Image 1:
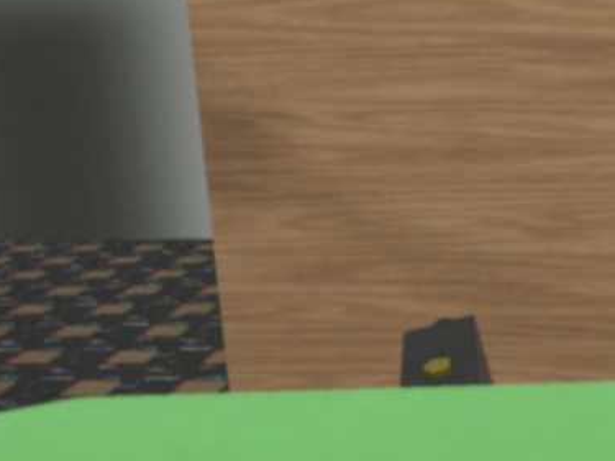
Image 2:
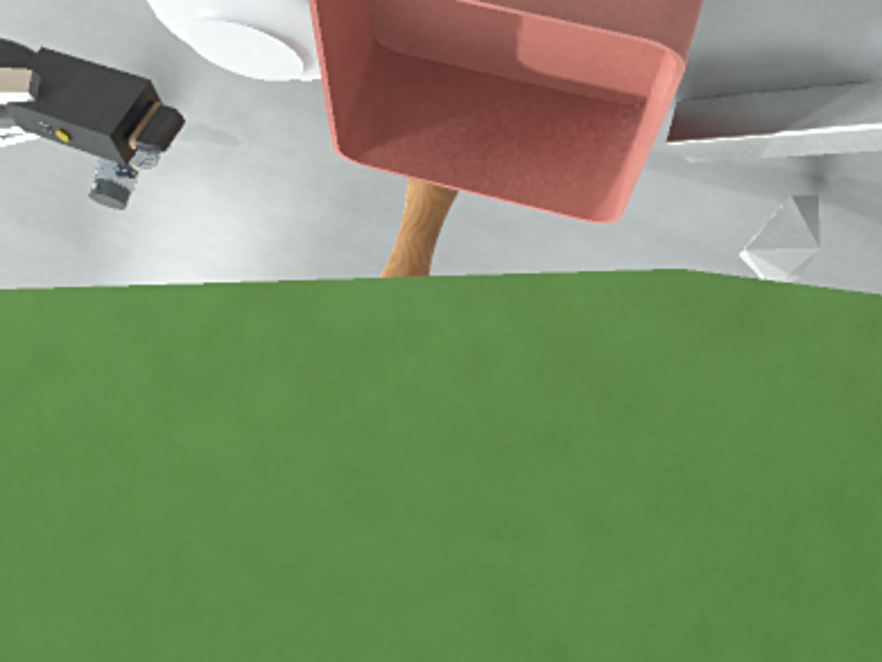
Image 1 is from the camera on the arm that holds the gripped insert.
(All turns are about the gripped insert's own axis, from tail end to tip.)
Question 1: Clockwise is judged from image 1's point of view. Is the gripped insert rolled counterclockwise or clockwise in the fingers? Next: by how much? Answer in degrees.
Counterclockwise, 14 degrees

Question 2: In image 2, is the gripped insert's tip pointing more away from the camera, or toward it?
Toward

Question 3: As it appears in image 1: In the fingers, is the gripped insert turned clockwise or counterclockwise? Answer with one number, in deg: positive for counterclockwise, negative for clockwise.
+14

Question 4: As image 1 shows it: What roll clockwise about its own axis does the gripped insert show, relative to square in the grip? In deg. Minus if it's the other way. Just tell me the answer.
-14
